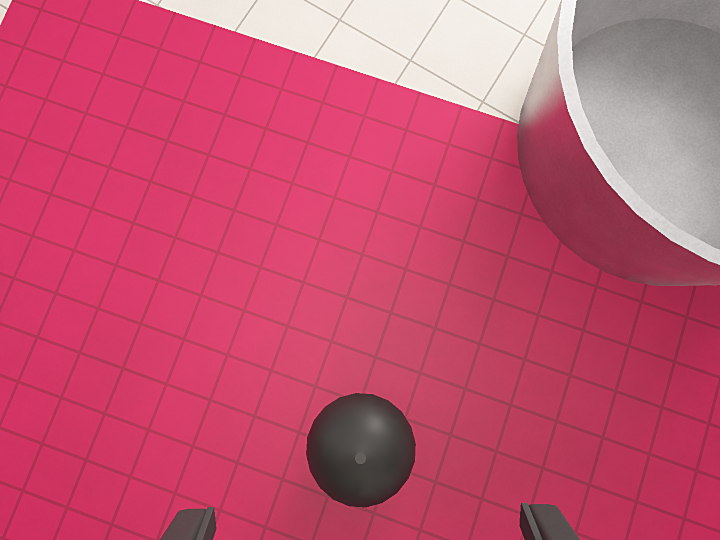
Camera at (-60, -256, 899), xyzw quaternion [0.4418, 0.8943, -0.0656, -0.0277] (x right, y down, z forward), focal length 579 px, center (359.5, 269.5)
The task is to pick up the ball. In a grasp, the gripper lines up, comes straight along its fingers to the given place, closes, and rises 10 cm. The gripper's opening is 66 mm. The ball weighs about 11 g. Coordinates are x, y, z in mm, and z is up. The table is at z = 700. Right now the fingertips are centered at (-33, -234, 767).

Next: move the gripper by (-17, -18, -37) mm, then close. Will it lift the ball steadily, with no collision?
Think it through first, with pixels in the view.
Open fingertips: (237, 391) and (468, 388)
Their height above the table: 30 mm
Way in: clear.
Between the pads: nothing. They close 4 mm to the side of it.
Answer: No
